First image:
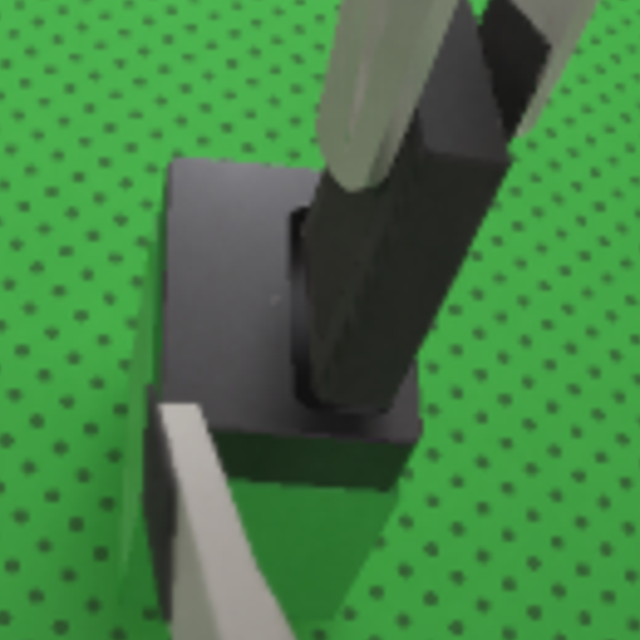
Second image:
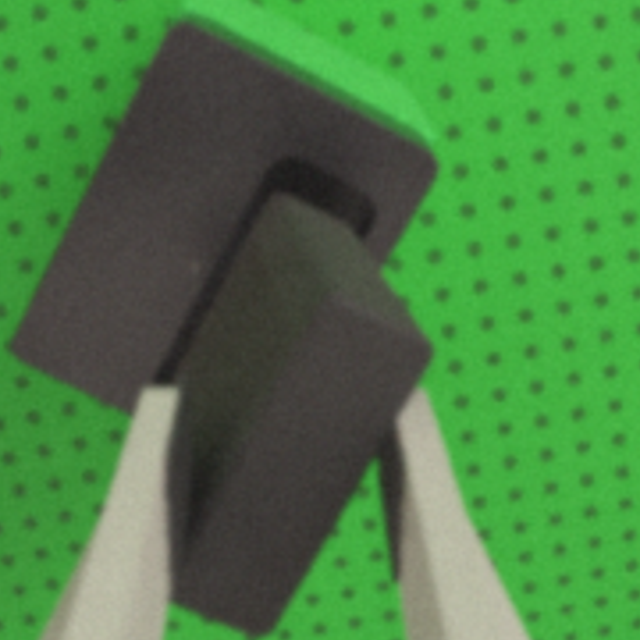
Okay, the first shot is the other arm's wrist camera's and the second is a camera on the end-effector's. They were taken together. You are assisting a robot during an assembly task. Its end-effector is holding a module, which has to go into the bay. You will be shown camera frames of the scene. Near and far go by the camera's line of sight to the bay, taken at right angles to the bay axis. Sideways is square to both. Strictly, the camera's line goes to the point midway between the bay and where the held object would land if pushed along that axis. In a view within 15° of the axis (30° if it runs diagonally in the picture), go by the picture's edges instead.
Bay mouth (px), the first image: (339, 306)
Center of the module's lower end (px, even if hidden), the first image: (344, 315)
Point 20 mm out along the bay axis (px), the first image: (362, 241)
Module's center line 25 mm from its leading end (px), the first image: (383, 224)
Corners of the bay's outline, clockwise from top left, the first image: (286, 204), (380, 214), (396, 417), (292, 408)
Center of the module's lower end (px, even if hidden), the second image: (252, 325)
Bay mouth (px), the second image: (262, 300)
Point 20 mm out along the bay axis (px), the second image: (260, 343)
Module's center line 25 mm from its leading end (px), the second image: (267, 375)
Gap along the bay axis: 2.4 mm
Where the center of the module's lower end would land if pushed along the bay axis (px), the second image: (253, 320)
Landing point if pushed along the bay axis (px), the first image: (341, 322)
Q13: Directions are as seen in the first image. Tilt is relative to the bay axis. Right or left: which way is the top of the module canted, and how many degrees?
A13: Right, 2 degrees
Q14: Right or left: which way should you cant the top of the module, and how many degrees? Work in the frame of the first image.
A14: Left, 2 degrees
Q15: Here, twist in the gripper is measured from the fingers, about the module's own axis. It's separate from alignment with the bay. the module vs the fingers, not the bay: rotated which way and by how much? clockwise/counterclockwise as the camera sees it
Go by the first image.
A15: clockwise, 28°
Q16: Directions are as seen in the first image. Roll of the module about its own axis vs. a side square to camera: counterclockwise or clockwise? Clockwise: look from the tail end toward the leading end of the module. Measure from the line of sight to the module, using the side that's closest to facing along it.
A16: Counterclockwise
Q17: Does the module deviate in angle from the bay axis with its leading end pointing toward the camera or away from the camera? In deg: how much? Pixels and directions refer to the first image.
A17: 6 deg toward
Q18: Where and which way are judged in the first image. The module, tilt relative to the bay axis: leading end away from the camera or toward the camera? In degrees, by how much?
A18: 6 deg toward
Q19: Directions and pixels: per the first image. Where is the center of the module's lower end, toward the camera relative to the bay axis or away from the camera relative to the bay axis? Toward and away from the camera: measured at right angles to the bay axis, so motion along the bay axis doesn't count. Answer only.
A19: Toward
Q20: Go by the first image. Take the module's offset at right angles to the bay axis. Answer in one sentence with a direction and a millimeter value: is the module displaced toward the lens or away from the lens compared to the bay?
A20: It is displaced 3.4 mm toward the lens.
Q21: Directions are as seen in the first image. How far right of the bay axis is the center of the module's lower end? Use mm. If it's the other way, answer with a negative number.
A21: 1.4
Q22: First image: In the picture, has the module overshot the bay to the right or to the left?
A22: It has overshot to the right.
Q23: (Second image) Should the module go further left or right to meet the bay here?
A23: right
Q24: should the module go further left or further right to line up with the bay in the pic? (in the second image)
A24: further right
